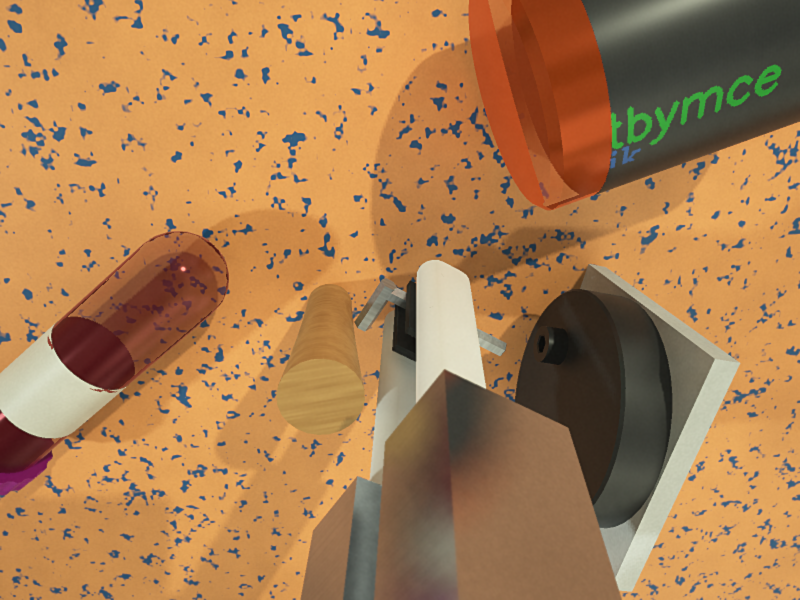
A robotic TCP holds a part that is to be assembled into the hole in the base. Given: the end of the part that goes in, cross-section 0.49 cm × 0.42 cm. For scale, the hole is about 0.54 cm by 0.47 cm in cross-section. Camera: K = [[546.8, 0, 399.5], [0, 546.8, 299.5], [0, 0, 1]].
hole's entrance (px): (541, 343)
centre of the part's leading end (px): (502, 349)
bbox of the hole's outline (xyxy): [537, 335, 544, 351]
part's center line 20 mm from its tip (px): (444, 320)
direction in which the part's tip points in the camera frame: [0.87, 0.43, 0.25]

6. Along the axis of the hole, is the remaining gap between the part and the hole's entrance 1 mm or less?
no
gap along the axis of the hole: 10.4 mm
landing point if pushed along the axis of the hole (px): (535, 354)

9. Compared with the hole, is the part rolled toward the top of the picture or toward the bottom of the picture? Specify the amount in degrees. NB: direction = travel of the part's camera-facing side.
Unclear from this view: probably between 3° up and 25° down. A closer look or another angle would help.

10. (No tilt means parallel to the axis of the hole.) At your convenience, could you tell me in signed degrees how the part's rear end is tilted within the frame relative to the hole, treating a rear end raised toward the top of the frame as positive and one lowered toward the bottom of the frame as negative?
+16°

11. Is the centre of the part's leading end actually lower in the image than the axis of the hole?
yes

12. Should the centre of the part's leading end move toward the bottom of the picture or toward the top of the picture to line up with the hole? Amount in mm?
3.3 mm up

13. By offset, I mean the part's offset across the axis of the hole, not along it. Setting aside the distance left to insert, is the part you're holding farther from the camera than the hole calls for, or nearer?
Farther

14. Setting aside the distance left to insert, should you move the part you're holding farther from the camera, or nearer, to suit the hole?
Nearer

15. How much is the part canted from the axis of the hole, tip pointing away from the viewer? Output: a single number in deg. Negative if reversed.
7
